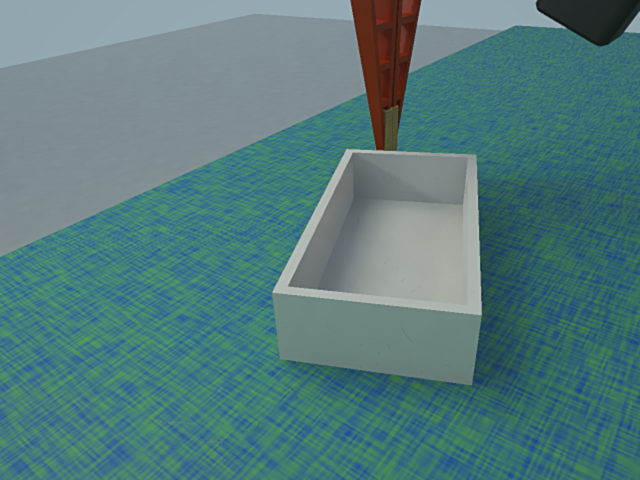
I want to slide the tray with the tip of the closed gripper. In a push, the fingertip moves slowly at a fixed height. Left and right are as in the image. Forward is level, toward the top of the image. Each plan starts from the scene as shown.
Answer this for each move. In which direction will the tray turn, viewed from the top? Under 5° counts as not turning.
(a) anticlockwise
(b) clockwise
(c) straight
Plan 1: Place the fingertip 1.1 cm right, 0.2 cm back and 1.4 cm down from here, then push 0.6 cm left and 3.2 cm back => c
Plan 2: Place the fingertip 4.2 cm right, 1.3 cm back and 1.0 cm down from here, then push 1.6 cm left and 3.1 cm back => c
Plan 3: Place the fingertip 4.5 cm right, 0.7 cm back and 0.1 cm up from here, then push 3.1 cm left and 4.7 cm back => c
